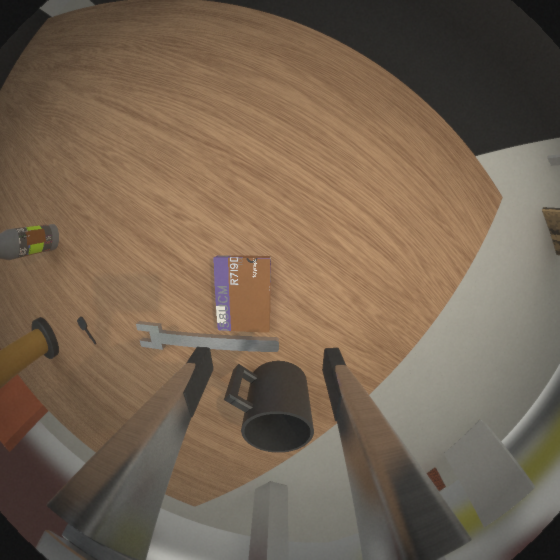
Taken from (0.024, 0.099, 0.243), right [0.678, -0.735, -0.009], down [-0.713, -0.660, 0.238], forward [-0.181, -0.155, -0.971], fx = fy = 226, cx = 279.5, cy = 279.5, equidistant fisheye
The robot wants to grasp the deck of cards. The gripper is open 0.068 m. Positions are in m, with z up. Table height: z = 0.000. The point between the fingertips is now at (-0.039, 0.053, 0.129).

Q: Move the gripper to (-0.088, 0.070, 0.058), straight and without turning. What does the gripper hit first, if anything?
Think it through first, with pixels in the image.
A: Path of the gripper's tip: (266, 361) to (223, 338)
Height above the table: 0.129 m to 0.058 m
Nothing is in the way.
Answer: Nothing

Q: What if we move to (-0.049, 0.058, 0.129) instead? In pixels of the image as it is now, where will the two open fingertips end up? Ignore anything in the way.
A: (198, 362) and (306, 365)

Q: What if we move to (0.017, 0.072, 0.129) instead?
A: (246, 273) and (372, 272)
